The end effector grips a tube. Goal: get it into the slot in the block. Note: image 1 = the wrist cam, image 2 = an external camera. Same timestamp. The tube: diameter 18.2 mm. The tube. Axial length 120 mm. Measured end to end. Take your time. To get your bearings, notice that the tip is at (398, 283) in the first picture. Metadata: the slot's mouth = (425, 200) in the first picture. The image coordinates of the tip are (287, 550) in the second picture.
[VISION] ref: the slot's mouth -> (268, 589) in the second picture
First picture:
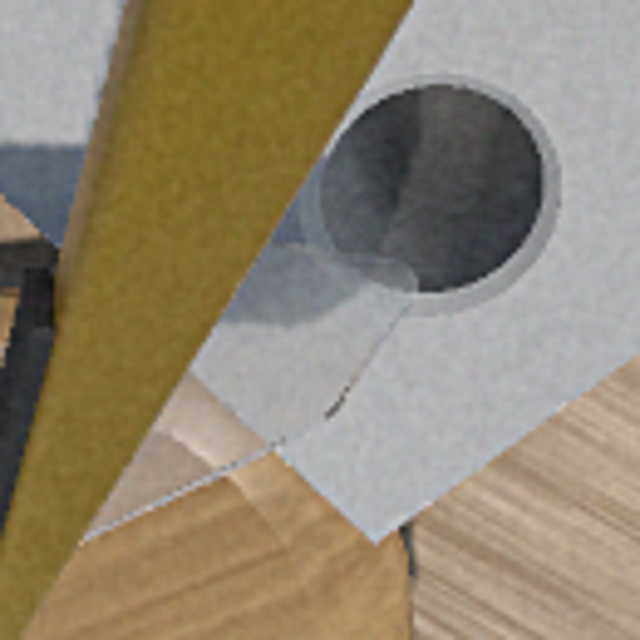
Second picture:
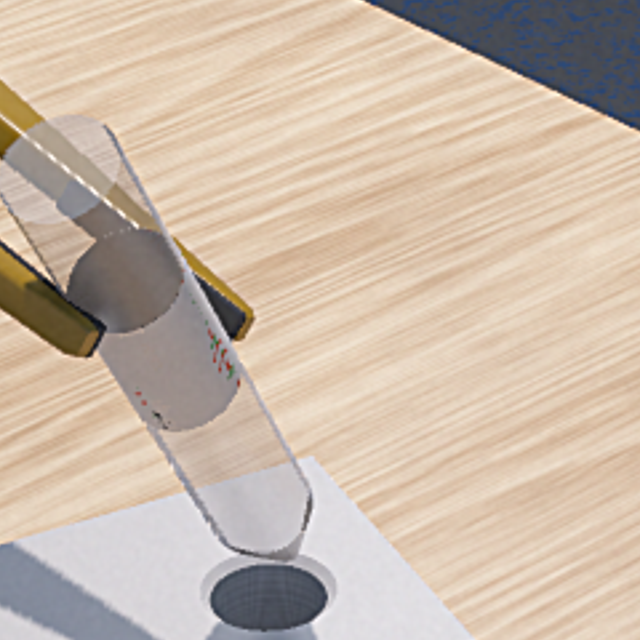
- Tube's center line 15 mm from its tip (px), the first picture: (285, 335)
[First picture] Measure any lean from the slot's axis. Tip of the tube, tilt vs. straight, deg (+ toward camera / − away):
6°
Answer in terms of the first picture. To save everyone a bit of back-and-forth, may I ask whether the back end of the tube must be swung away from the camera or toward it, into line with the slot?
Toward
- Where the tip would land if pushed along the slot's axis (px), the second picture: (288, 595)
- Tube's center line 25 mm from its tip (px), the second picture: (246, 483)
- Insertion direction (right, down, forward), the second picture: [0.04, 0.85, 0.53]
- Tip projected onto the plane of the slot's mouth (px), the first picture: (418, 239)
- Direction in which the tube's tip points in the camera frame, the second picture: [0.29, 0.49, 0.82]
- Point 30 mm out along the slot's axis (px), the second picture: (262, 446)
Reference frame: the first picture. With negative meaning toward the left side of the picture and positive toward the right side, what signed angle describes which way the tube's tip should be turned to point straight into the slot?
-30°
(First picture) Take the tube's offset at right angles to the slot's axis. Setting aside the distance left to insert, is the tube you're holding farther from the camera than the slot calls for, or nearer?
Farther
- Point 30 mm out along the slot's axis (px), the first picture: (358, 349)
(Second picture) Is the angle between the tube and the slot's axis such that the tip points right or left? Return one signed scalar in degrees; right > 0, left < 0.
15
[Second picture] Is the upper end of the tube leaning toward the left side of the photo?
Yes
